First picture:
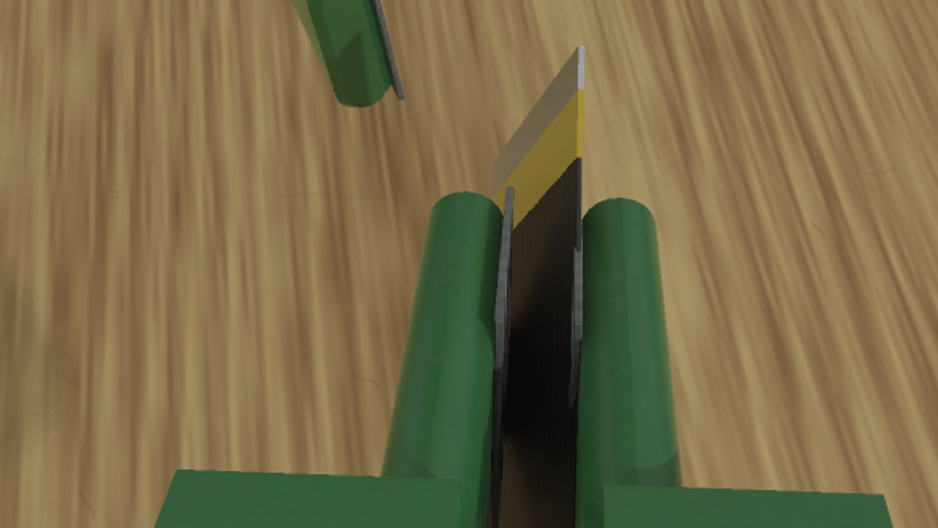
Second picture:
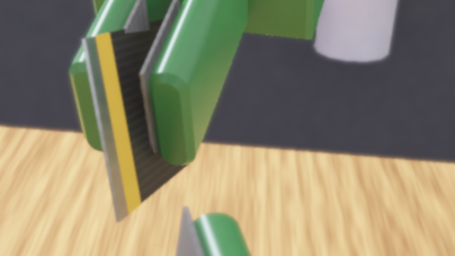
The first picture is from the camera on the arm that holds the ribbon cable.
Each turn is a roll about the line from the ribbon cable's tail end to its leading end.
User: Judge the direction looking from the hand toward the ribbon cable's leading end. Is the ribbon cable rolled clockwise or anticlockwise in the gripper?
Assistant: clockwise
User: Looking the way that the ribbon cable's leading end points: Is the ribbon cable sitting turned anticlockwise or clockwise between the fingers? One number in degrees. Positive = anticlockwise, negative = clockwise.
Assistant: -17
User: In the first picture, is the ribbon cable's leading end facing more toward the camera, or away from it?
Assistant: away
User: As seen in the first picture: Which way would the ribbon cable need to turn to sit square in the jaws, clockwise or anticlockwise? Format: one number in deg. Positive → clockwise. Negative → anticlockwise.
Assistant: -17
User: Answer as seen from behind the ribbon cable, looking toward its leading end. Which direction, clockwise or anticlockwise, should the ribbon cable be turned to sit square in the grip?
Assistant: anticlockwise
